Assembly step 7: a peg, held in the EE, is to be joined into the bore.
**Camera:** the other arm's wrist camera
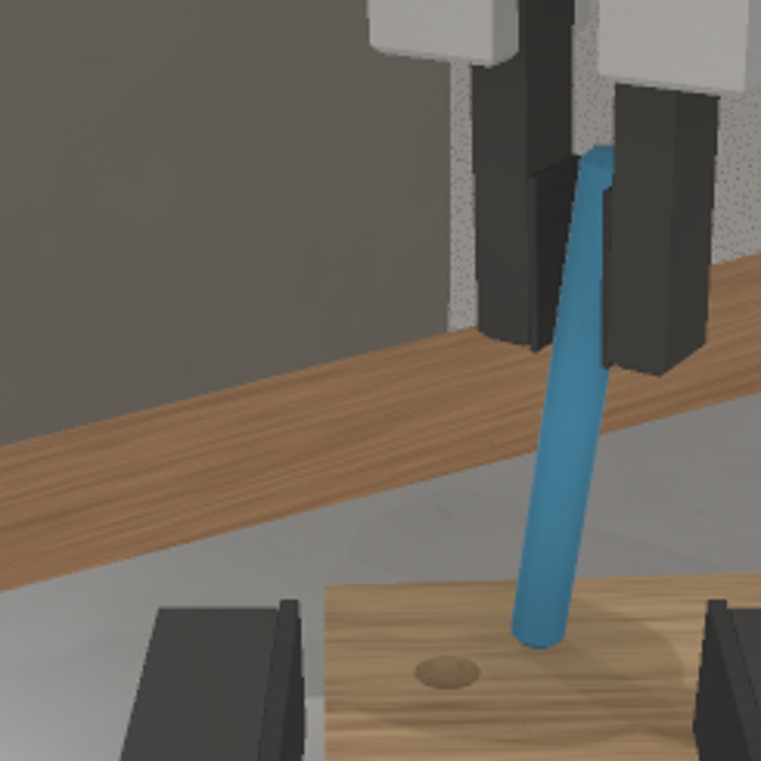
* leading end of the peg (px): (536, 639)
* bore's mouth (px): (447, 672)
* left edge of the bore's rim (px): (414, 671)
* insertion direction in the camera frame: [0.00, 0.84, 0.54]
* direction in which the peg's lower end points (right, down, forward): [-0.10, 0.83, 0.55]
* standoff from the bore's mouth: 0 mm
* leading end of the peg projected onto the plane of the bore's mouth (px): (536, 642)
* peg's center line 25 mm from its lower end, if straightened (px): (541, 487)

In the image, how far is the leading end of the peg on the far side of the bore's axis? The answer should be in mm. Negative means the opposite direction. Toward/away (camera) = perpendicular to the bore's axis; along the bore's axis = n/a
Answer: 9

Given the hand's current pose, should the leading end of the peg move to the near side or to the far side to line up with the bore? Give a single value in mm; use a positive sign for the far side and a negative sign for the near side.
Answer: -9

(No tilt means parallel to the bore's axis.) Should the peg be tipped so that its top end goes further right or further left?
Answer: left

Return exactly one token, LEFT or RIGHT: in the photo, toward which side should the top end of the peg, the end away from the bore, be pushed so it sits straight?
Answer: LEFT
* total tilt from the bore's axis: 6°
